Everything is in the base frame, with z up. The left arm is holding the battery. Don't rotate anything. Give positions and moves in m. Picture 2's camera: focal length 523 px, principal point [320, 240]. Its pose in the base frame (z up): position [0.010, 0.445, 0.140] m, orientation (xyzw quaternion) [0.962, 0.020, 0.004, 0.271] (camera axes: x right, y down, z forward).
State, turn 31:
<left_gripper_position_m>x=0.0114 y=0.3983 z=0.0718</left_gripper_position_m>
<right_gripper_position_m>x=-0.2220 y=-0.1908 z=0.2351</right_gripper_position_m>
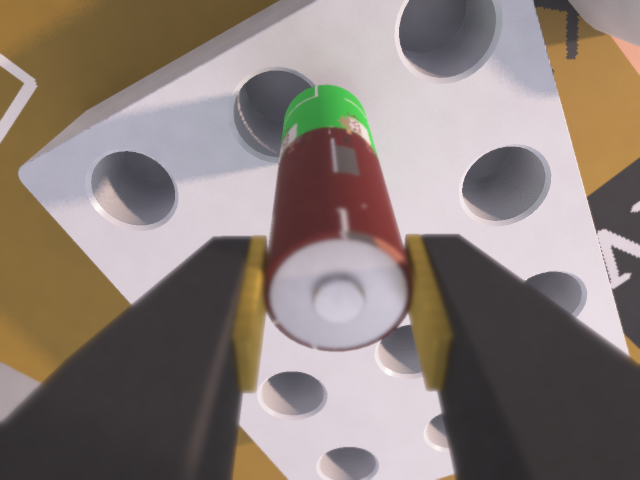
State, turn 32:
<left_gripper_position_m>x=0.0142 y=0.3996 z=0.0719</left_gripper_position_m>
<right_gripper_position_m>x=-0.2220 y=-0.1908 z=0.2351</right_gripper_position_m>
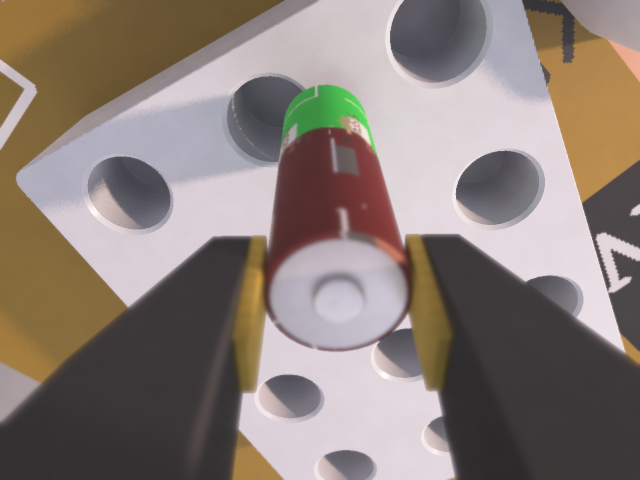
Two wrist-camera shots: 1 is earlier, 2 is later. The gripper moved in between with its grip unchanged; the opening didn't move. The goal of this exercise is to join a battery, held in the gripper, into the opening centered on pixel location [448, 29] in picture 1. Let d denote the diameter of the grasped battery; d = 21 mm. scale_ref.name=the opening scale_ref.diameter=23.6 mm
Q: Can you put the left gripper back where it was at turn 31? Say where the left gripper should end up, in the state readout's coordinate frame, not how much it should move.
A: x=0.0114 y=0.3983 z=0.0718
